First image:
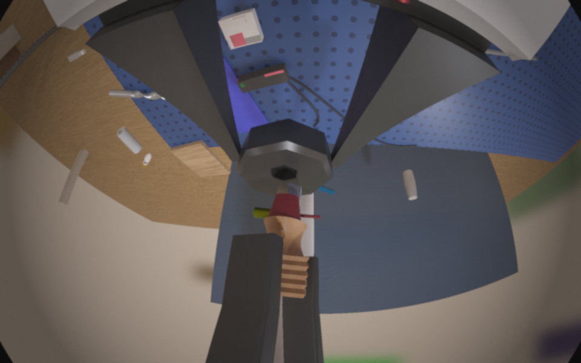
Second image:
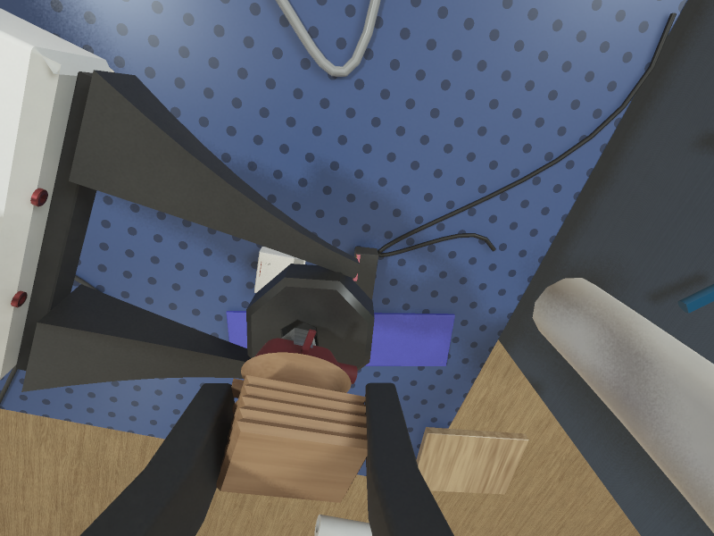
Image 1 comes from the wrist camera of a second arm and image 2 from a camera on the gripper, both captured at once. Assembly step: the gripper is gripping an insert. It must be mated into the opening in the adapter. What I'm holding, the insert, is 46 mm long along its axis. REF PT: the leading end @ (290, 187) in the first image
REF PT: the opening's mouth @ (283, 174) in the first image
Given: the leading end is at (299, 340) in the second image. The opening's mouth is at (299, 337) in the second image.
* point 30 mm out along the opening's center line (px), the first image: (279, 235)
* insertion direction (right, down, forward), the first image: [0.04, -0.86, 0.51]
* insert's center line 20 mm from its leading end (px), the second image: (297, 385)
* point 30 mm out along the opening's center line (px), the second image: (285, 394)
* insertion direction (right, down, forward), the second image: [-0.01, -0.36, 0.93]
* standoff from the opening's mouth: 7.3 mm
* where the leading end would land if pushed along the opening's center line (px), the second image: (301, 329)
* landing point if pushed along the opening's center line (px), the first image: (290, 173)

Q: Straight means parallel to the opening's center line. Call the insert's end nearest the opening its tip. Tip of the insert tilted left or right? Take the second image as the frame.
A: Left

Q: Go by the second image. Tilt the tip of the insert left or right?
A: Right

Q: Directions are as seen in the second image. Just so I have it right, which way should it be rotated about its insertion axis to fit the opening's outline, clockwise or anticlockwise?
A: Clockwise

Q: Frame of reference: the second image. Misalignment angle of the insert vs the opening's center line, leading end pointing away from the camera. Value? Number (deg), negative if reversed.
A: -5

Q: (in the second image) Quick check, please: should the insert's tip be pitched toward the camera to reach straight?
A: No

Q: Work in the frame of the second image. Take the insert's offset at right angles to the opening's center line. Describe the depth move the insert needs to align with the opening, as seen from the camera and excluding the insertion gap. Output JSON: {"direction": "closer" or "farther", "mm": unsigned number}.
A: {"direction": "farther", "mm": 3.4}

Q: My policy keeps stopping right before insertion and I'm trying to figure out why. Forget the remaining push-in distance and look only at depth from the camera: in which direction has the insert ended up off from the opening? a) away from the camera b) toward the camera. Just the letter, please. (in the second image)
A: b
